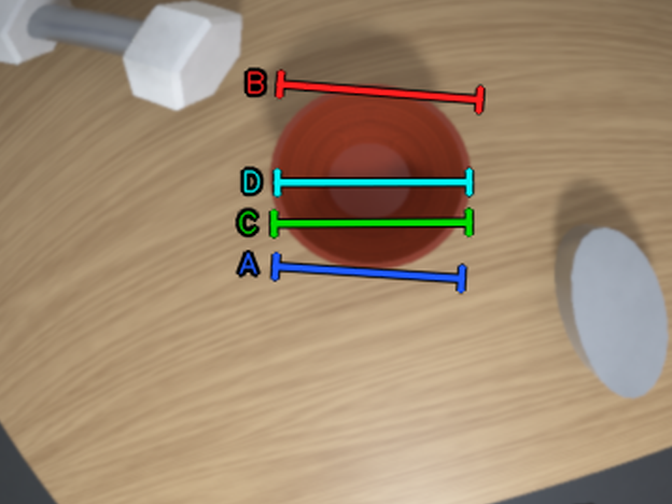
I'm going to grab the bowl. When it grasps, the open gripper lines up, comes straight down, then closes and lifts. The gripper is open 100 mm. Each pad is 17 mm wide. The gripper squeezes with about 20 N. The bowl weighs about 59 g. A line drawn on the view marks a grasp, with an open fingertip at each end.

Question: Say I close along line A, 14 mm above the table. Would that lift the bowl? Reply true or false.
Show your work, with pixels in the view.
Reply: Open fingertips: [275, 266] and [461, 278]
Way in: clear.
The fingers overlap it by 26 mm from their tips.
They meet a corner or a slope.
That's too steep for friction to hold.
Answer: false
